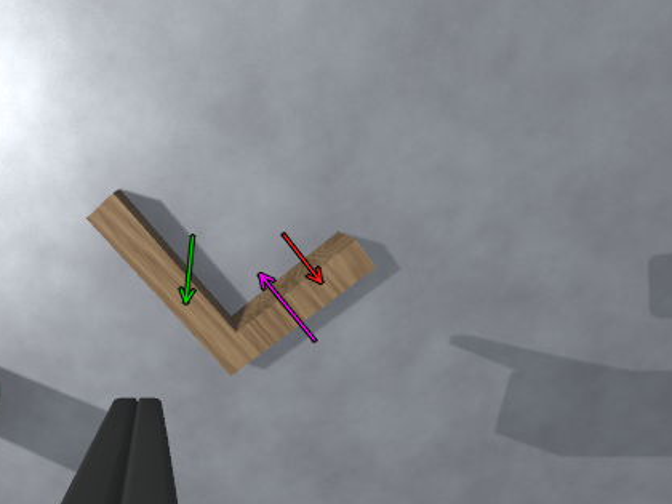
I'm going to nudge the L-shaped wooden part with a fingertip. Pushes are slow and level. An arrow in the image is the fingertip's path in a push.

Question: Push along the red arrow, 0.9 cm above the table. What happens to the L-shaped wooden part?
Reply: It slides, and turns clockwise by about 15° (seen from above).
